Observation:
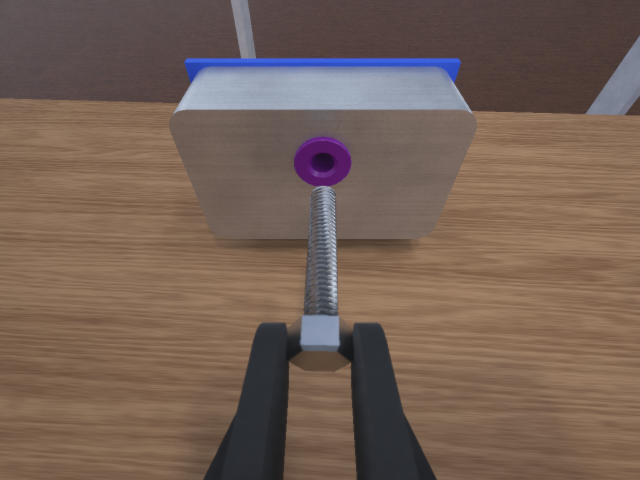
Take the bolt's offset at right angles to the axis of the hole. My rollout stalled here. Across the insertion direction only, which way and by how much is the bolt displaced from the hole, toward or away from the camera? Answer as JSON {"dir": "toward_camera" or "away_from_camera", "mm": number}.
{"dir": "toward_camera", "mm": 6.6}
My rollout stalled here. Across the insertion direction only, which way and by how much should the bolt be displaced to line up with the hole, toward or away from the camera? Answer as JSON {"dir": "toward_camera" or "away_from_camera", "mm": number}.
{"dir": "away_from_camera", "mm": 6.6}
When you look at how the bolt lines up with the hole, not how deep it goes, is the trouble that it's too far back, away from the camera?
No
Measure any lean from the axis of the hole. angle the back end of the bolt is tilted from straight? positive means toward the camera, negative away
+2°
